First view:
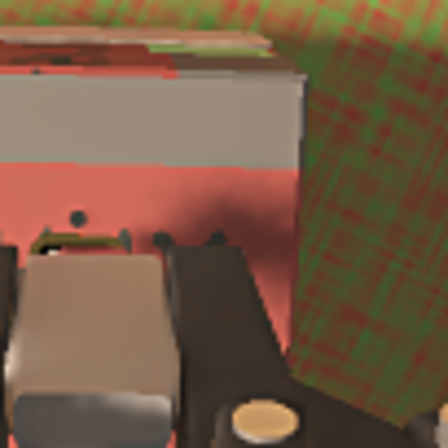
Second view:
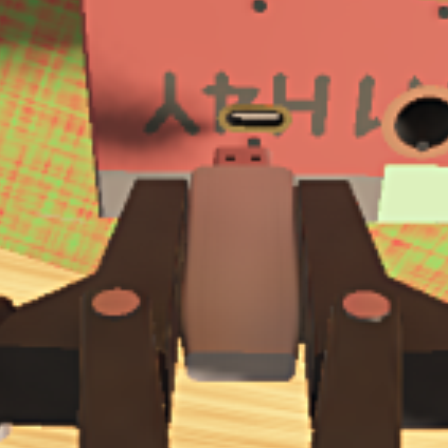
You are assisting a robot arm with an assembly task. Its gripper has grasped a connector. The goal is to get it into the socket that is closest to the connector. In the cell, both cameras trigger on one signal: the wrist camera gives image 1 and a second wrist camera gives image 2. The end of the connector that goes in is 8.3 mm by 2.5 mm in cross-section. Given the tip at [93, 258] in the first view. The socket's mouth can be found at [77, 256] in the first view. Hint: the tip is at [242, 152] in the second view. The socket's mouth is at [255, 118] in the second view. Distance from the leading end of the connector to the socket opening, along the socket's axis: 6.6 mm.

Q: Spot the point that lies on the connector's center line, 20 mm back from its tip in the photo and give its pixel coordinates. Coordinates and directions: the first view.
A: [92, 324]
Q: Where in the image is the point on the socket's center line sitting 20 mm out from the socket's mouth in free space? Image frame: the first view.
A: [73, 308]
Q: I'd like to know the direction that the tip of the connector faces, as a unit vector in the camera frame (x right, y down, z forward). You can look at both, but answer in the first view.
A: [-0.01, -0.29, 0.96]
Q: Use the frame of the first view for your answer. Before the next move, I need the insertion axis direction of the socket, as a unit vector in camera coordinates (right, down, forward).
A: [0.00, -0.24, 0.97]
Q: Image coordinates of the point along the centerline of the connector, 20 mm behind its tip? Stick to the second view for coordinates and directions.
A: [241, 241]
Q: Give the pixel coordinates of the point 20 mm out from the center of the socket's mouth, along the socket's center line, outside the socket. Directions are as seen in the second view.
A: [256, 205]
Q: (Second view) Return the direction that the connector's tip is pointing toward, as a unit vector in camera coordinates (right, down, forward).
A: [0.00, -0.59, 0.81]
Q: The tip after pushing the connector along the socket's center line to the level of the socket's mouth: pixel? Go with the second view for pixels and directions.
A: [242, 126]
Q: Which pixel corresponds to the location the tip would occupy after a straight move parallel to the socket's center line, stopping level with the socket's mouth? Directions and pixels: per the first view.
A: [93, 243]
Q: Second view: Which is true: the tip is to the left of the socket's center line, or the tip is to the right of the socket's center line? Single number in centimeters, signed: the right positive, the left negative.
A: -0.18
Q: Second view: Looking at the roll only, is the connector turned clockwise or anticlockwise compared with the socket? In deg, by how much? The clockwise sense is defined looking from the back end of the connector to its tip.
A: 1° anticlockwise
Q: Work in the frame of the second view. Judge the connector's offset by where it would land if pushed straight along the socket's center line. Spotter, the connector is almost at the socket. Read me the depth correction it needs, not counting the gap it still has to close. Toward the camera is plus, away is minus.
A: +1.4 mm
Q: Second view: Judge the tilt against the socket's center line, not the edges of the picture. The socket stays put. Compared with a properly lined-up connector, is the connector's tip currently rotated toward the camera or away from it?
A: The tip is rotated 3° away from the camera.
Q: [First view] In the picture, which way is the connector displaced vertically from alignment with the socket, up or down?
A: Up
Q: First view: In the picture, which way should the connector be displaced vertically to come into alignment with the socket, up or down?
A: Down
